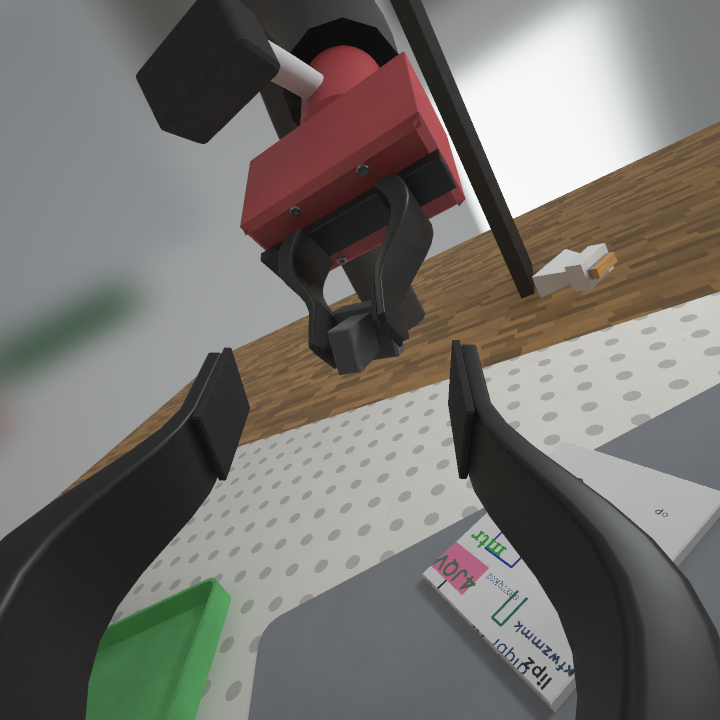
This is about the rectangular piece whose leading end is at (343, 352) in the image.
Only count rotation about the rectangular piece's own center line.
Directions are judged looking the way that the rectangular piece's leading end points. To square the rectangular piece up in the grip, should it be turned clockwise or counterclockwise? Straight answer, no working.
clockwise
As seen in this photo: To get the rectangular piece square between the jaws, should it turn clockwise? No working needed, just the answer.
no
